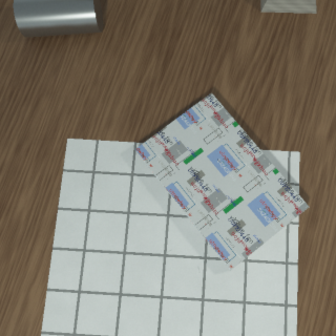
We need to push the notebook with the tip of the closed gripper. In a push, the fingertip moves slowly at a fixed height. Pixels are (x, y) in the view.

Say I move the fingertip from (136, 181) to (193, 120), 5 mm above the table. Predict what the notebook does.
It slides, and turns clockwise by about 40° (seen from above).
